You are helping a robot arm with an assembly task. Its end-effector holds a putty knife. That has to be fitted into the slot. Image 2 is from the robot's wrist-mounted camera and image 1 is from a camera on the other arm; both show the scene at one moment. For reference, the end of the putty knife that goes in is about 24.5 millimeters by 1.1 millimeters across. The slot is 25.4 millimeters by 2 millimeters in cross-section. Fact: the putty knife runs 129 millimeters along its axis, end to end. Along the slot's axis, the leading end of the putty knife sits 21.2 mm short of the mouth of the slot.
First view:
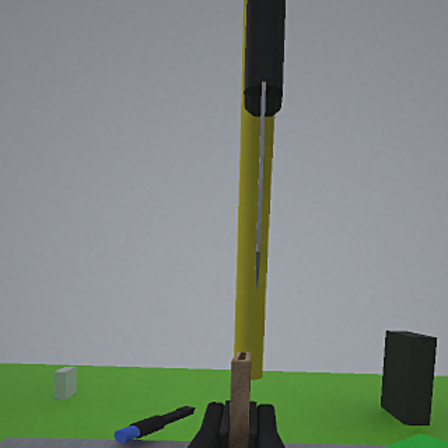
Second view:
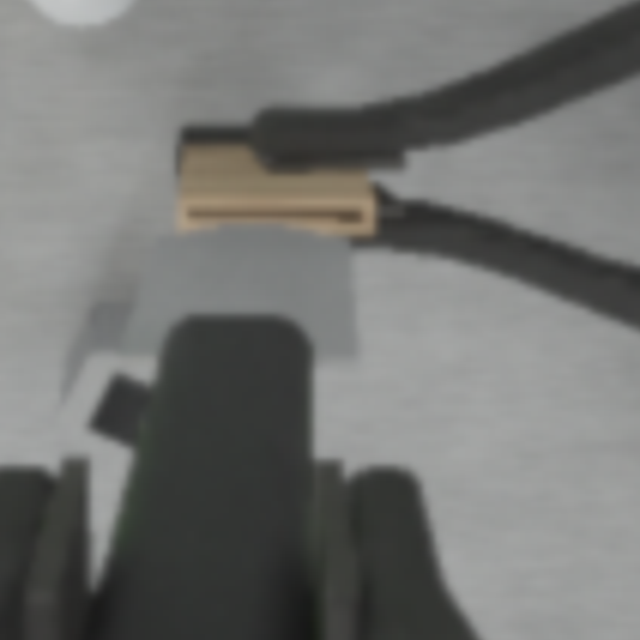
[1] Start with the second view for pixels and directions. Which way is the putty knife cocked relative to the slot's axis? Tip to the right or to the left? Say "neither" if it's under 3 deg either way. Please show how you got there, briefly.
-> Tip at [256, 226]
50 mm back along its center line: [240, 347]
If it were straight, that would be at [258, 347]
The difference has a component of 18.4 px to the left
At about 9.64 px/mm, that's 18.4 / 9.64 = 1.9 mm
Its tail end leans asin(1.9 / 50) = 2° that way, so its tip points to the right
=> neither
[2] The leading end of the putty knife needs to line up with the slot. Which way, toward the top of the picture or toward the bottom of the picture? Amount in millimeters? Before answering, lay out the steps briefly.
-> Tip at [256, 226], slot at [276, 214]
Gap along the axis ≈ 21.2 mm
Pushed straight in, it lands at [255, 189]
Its miss has a component of 25.4 px toward the top of the picture
Scale that way ≈ 6.74 px/mm
Offset = 25.4 / 6.74 = 3.8 mm
=> down, 3.8 mm
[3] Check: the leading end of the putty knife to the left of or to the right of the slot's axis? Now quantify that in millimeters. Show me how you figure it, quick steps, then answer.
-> Tip at [256, 226], slot at [276, 214]
Gap along the axis ≈ 21.2 mm
Pushed straight in, it lands at [255, 189]
Its miss has a component of 20.2 px to the left
Scale that way ≈ 6.94 px/mm
Offset = 20.2 / 6.94 = 2.9 mm
=> left, 2.9 mm
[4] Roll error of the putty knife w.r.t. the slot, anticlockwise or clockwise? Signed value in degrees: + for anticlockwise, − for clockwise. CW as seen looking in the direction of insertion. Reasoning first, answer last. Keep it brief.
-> Across its tip, its midline runs from [221, 225] to [291, 227]
Matched to the slot, that would run from [221, 225] to [291, 227]
So it's rolled about 0°
=> 0
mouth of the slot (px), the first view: [242, 355]
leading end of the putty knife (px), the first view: [257, 286]
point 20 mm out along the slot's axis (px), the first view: [244, 289]
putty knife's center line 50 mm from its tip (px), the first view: [262, 123]
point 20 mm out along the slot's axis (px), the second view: [278, 251]
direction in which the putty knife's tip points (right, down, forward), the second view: [0.03, -0.21, 0.98]
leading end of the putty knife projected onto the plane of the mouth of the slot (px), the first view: [254, 355]
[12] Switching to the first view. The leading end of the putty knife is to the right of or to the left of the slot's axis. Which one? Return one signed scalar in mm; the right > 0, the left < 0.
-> 3.8
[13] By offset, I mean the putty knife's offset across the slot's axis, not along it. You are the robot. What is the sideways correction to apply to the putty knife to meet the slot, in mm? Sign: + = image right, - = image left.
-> -3.8 mm
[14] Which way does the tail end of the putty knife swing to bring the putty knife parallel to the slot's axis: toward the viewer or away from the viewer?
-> toward
